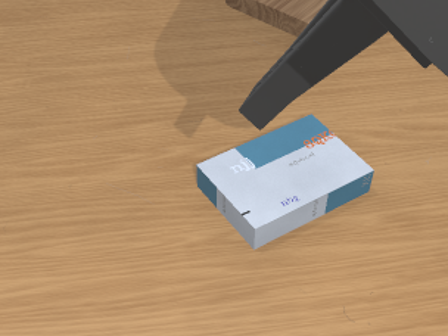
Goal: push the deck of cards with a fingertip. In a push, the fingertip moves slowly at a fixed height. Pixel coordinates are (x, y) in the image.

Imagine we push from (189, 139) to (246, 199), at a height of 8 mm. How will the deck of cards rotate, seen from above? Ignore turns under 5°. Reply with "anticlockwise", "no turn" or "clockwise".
anticlockwise
